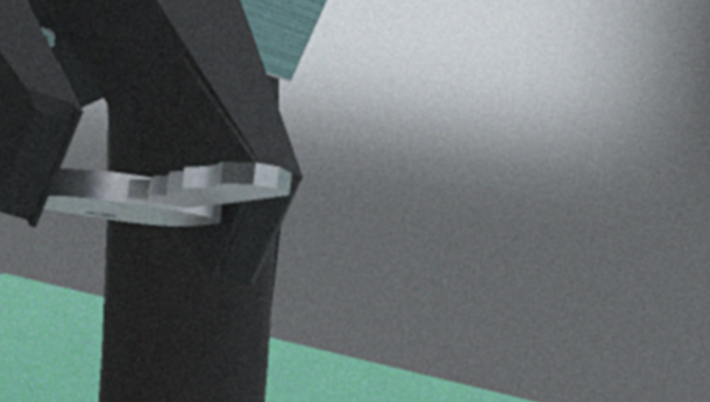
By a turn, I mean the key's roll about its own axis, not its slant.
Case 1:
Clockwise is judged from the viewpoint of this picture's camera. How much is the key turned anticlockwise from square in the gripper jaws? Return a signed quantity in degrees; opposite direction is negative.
8
